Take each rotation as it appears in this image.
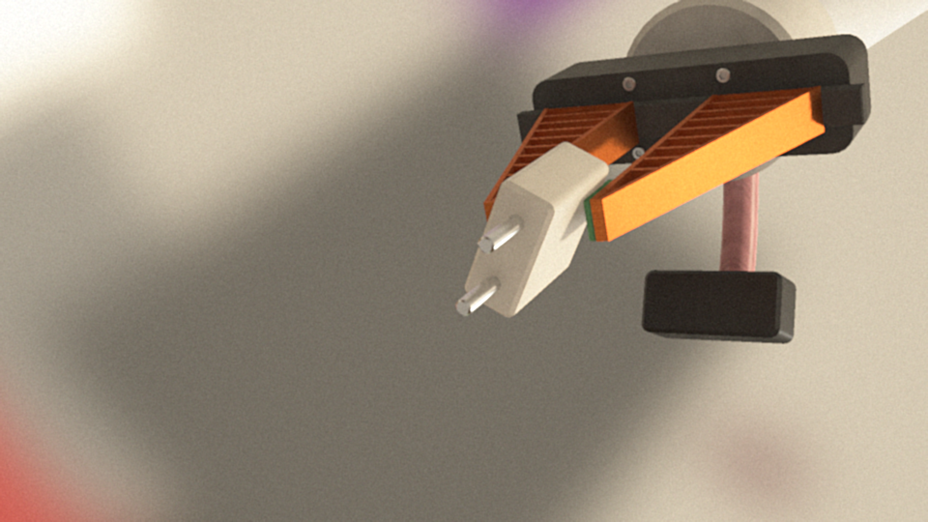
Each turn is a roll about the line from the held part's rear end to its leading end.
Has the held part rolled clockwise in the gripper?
Yes
